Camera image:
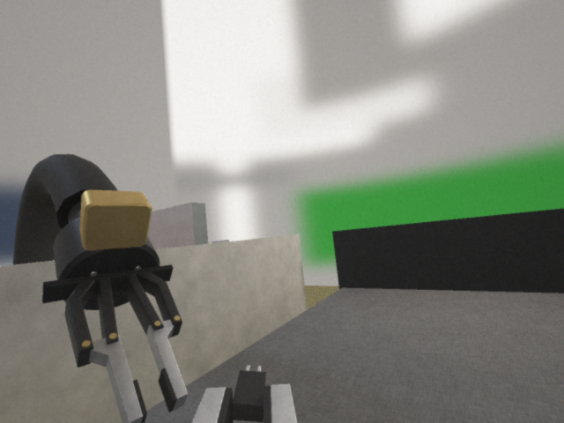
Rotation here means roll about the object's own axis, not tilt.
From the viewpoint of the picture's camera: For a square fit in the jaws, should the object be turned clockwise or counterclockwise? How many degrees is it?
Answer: counterclockwise, 5.7°
